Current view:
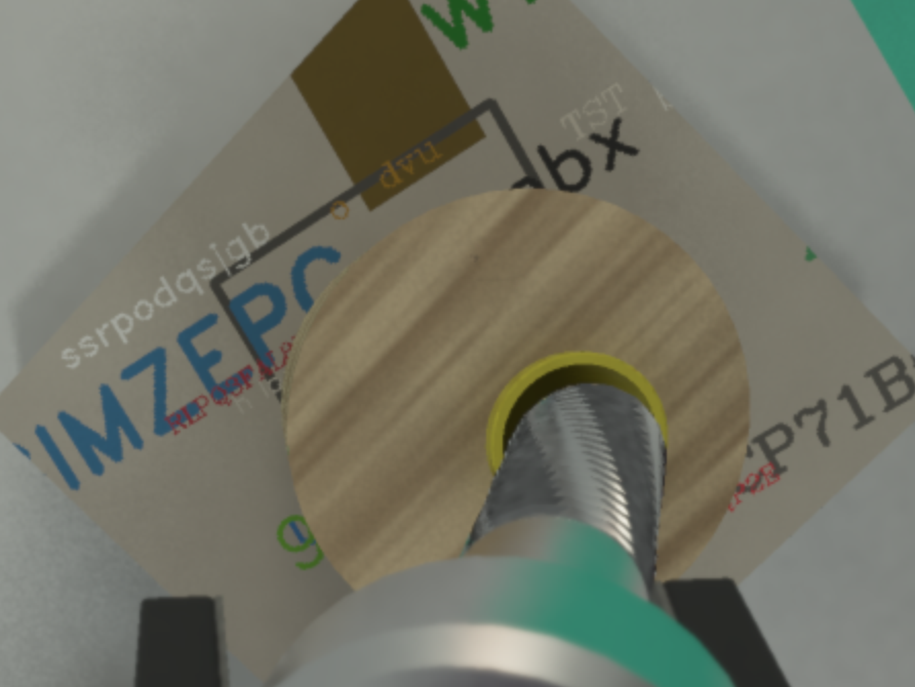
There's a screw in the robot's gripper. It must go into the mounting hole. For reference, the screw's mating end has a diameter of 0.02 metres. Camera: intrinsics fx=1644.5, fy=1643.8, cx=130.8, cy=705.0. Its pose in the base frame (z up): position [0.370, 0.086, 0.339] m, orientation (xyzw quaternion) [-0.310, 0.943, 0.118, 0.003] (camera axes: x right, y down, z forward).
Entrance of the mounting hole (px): x=579, y=441
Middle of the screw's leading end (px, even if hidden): x=587, y=456
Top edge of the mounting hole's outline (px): x=584, y=363
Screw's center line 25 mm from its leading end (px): x=573, y=507
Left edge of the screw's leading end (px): x=517, y=451
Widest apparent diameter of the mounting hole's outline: 158 px
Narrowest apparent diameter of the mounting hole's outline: 148 px
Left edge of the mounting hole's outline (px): x=502, y=440
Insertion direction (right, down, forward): [0.08, -0.22, 0.97]
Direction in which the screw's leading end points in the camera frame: [0.31, -0.37, 0.88]

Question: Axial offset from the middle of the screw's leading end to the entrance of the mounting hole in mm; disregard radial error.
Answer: Hard to tell when looking along the axis: probably 0 to 24 mm. A look from the side would settle it.
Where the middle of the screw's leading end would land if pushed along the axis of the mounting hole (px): x=568, y=448
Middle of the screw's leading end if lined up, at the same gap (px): x=598, y=447

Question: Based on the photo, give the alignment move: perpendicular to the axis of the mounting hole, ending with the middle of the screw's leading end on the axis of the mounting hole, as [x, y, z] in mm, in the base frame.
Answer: [-0.5, -1.7, 0.0]

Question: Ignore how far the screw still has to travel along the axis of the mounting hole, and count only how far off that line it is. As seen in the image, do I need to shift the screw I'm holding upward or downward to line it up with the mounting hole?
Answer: upward

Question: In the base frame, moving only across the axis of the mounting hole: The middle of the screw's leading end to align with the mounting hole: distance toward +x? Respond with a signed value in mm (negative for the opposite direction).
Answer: -0.5

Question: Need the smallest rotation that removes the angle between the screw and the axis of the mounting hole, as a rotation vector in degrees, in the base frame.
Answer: [16, -5, 0]

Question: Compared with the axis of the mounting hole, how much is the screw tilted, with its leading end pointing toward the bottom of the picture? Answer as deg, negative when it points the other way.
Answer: -10

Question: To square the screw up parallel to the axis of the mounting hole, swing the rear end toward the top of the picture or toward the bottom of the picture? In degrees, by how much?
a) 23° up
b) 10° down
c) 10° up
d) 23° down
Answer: c

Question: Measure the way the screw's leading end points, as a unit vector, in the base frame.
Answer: [-0.09, -0.27, -0.96]

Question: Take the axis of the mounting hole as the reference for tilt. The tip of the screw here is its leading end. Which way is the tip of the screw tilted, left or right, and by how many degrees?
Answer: Right, 13 degrees
